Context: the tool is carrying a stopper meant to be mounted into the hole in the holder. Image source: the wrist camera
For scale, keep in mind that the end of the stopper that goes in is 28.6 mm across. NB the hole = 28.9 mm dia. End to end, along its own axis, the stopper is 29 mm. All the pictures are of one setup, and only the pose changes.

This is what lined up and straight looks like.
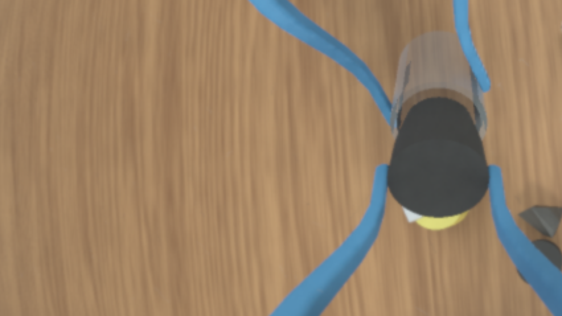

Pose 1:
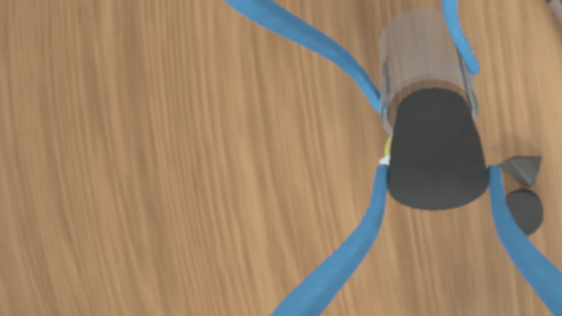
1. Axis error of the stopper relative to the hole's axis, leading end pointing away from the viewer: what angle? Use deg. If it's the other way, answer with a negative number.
-9

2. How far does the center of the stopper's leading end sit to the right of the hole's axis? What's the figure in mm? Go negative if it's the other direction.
1

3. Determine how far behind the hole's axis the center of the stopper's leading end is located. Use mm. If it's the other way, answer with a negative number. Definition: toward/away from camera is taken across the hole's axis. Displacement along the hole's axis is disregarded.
-3

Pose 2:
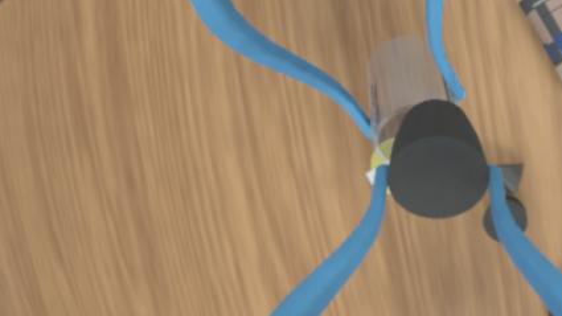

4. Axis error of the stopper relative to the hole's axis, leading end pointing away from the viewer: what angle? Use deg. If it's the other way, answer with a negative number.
13

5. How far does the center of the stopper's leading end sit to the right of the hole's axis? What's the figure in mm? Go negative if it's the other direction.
6

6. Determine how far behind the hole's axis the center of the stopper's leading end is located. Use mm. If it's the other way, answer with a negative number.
-6

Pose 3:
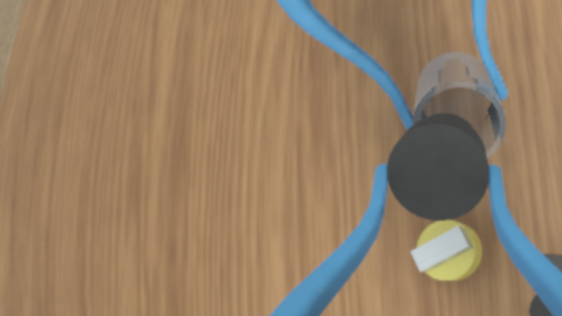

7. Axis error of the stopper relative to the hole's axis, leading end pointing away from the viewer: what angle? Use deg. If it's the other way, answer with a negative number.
7

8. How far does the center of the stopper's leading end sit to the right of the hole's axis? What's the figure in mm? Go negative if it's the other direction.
-5

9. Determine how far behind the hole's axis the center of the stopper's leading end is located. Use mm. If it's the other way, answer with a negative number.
4

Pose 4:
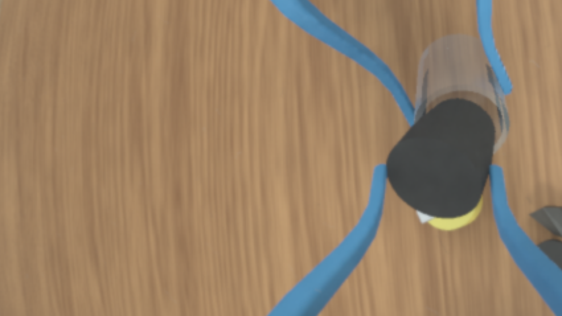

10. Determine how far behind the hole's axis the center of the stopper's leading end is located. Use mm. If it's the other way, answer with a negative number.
-2

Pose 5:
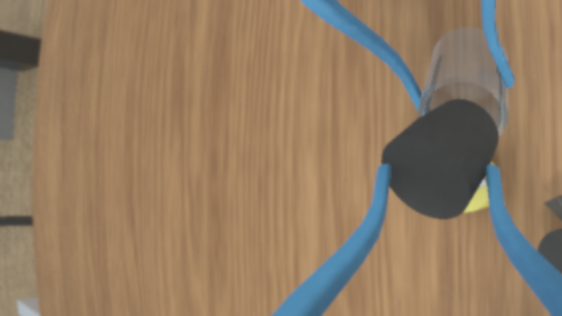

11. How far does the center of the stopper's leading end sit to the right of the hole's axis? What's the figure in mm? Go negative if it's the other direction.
2

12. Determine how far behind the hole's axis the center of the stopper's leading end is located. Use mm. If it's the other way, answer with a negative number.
-7

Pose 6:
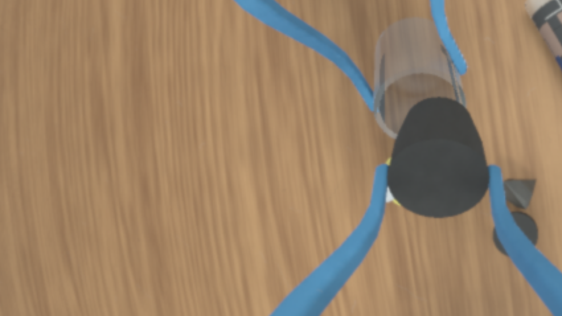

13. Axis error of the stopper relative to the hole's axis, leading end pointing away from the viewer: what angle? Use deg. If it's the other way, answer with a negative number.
3

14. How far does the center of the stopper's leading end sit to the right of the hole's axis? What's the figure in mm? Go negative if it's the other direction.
6

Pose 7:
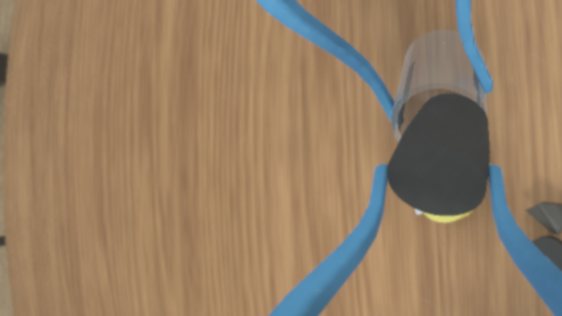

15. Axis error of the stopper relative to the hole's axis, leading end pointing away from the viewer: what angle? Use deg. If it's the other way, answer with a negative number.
-5

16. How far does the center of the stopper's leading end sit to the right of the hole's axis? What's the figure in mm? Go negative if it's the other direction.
5

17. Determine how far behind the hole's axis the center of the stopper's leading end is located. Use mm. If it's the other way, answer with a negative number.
-3
